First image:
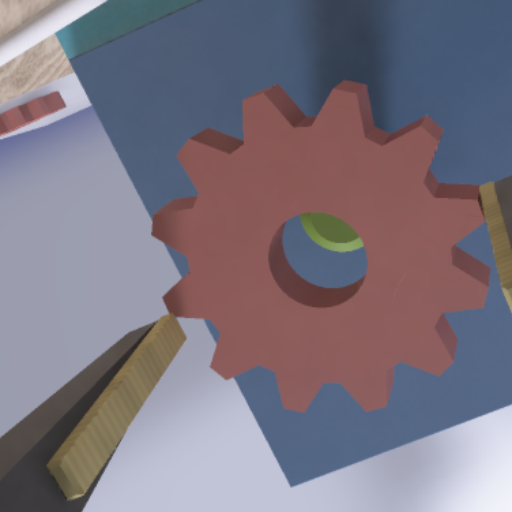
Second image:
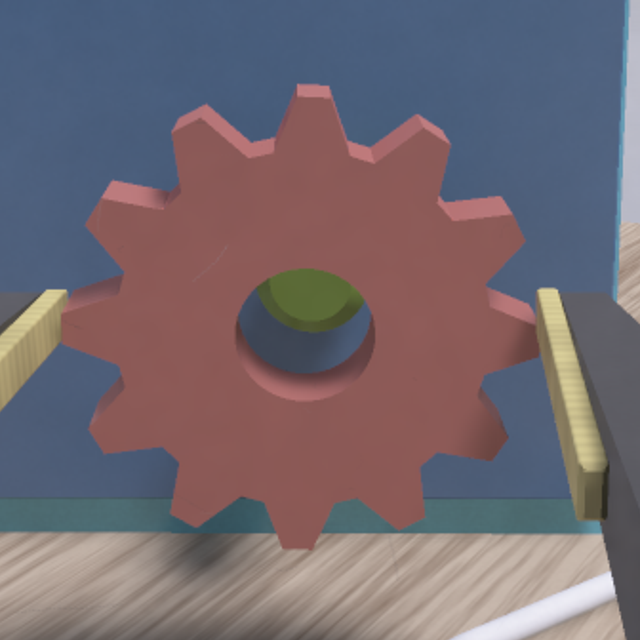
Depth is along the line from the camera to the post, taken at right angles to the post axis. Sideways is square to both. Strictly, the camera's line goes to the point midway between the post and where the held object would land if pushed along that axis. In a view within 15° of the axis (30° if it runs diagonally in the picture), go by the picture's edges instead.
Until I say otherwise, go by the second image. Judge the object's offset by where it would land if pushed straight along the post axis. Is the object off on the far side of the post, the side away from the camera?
No
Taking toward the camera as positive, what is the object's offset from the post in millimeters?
0.9 mm
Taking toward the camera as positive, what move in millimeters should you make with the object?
-0.9 mm
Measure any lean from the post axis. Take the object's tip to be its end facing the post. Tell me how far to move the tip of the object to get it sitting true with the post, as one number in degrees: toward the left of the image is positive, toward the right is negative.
-5.9°
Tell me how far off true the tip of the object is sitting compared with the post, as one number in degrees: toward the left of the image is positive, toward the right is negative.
5.9°
